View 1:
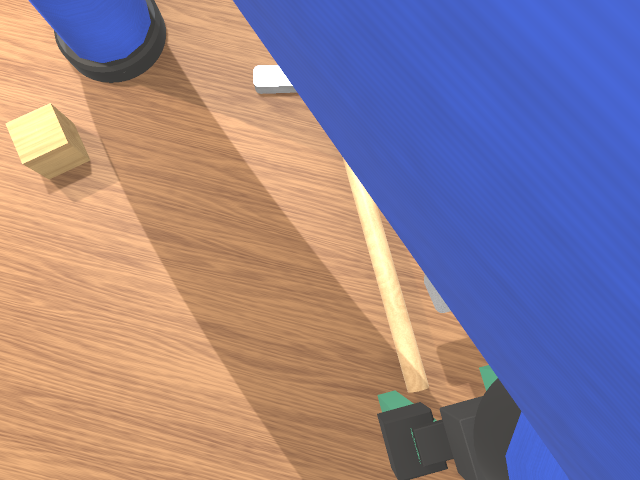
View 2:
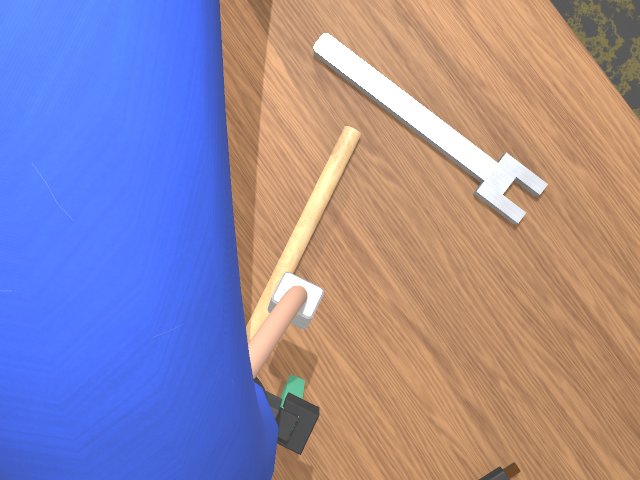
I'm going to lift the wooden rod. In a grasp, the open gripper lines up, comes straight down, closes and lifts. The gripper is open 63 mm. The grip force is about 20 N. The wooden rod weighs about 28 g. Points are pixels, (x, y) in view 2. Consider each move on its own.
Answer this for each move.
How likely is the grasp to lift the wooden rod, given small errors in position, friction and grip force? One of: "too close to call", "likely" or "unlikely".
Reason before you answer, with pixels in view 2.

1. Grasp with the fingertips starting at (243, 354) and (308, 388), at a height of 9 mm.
Way in: a finger hits the wooden rod at (246, 346).
Answer: unlikely

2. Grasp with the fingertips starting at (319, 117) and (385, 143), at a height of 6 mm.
Way in: clear.
The fingers overlap it by 10 mm from their tips.
Width at the pads: 16 mm
Once gripped, the pads press on it head-on.
Weight: about 28 g
Center of mass: (298, 241), 107 mm horizontally from the middle of where it's gripped
The pads can hold that.
Answer: likely

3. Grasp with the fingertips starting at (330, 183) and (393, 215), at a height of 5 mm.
Way in: a finger hits the wooden rod at (324, 187).
Answer: unlikely

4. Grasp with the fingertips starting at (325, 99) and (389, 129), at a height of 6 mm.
Way in: clear.
Between the pads: nothing. They close 7 mm to the side of it.
Answer: unlikely

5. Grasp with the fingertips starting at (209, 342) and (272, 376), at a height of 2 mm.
Way in: clear.
The fingers overlap it by 14 mm from their tips.
Width at the pads: 16 mm
Once gripped, the pads press on it head-on.
Weight: about 28 g
Center of mass: (298, 241), 109 mm horizontally from the middle of where it's gripped
The pads can hold that.
Answer: likely

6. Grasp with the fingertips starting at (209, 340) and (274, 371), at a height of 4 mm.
Way in: clear.
The fingers overlap it by 13 mm from their tips.
Width at the pads: 15 mm
Once gripped, the pads press on it head-on.
Weight: about 28 g
Center of mass: (298, 241), 108 mm horizontally from the middle of where it's gripped
The pads can hold that.
Answer: likely

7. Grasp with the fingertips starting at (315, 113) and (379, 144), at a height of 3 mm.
Way in: clear.
The fingers overlap it by 13 mm from their tips.
Width at the pads: 16 mm
Once gripped, the pads press on it head-on.
Weight: about 28 g
Center of mass: (298, 241), 107 mm horizontally from the middle of where it's gripped
The pads can hold that.
Answer: likely

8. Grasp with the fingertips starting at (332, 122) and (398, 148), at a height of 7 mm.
Way in: clear.
The fingers overlap it by 9 mm from their tips.
Width at the pads: 17 mm
Once gripped, the pads press on it head-on.
Weight: about 28 g
Center of mass: (298, 241), 107 mm horizontally from the middle of where it's gripped
The pads can hold that.
Answer: likely
